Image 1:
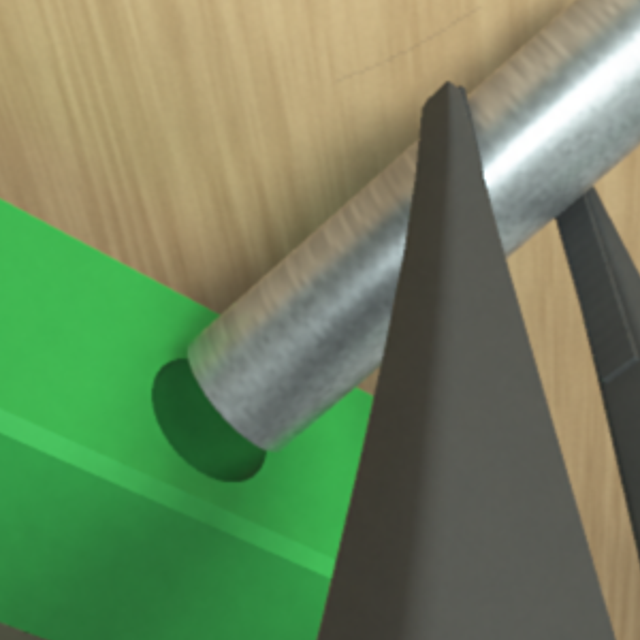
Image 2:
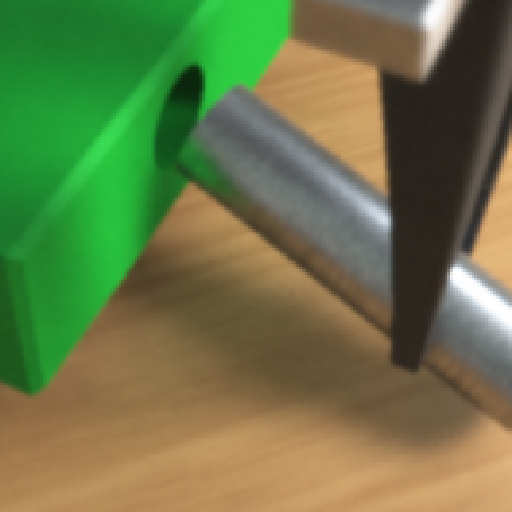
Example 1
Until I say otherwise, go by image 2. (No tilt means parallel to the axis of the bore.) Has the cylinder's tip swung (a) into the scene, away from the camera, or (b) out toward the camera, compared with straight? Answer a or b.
b
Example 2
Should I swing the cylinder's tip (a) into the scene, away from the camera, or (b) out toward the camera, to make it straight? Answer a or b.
a
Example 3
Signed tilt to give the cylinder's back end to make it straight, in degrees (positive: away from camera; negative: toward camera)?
-4°
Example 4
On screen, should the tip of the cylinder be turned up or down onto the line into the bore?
down
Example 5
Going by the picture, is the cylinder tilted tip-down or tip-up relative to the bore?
tip-up
